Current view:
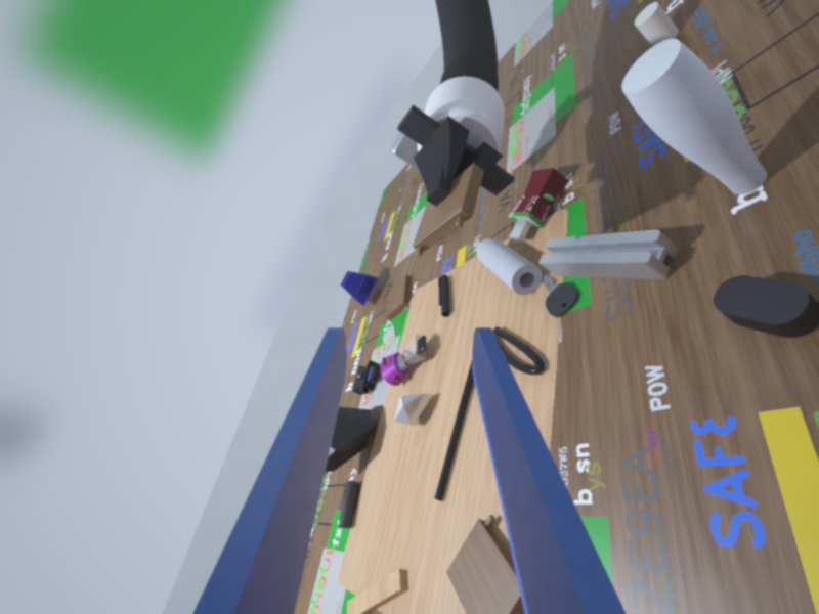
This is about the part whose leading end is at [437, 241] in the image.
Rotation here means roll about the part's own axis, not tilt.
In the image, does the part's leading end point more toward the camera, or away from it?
toward

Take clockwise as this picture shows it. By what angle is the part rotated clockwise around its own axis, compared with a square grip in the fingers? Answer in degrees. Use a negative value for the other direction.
2

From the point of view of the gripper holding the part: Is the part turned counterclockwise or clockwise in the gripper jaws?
counterclockwise
